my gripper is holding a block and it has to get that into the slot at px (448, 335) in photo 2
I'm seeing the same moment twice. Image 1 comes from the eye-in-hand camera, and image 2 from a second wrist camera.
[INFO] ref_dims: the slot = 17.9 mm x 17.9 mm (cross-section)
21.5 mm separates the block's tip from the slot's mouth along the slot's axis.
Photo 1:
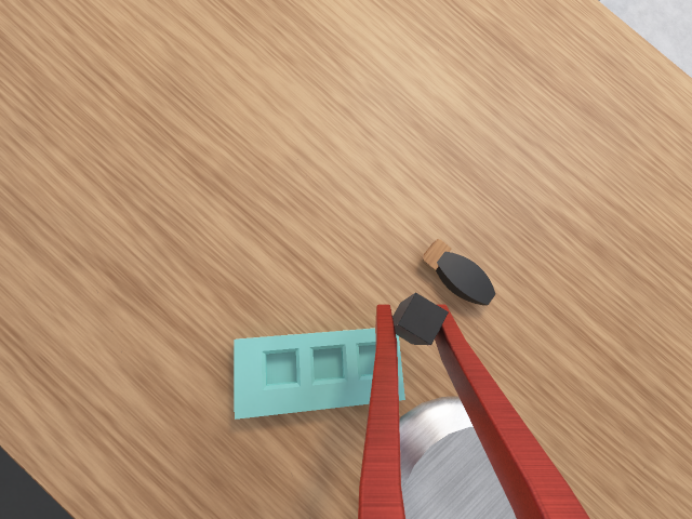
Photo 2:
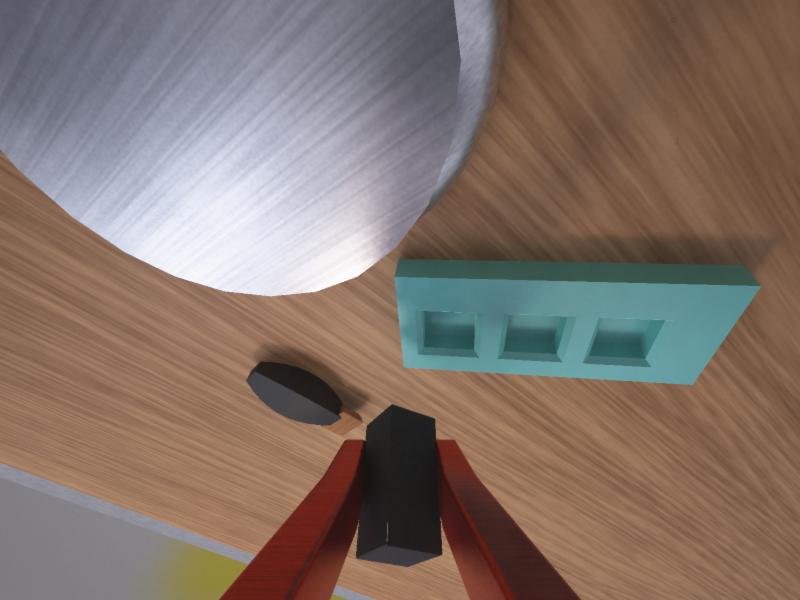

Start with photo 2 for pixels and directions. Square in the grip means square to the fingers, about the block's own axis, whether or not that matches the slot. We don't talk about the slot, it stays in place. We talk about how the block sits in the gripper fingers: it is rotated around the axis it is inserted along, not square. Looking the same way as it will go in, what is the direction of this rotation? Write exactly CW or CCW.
CW
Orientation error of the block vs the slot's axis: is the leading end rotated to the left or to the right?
left
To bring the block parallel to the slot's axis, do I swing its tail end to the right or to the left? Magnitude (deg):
7 deg left
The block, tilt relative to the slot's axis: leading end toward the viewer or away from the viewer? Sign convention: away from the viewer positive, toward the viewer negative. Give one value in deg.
-3
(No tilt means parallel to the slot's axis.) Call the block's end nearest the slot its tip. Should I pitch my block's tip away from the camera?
Yes.
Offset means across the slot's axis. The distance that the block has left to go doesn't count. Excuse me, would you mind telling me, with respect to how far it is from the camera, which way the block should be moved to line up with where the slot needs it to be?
Nearer the camera
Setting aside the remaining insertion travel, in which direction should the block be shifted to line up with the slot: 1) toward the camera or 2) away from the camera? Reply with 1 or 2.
1
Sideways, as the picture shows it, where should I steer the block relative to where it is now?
Further right
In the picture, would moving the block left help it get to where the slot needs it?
No
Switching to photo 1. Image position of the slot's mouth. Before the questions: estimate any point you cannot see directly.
(374, 360)
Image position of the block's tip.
(406, 323)
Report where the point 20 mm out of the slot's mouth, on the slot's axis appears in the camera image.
(382, 363)
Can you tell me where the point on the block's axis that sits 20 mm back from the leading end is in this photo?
(413, 321)
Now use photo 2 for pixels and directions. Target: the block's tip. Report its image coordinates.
(400, 421)
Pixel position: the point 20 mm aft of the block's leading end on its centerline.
(399, 482)
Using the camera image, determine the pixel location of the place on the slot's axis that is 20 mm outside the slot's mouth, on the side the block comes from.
(445, 383)
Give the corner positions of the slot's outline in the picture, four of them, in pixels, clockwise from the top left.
(421, 315), (476, 317), (473, 353), (423, 351)
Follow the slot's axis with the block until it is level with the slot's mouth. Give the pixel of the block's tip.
(407, 371)
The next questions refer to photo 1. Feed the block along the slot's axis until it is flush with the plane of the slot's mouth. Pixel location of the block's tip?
(395, 323)
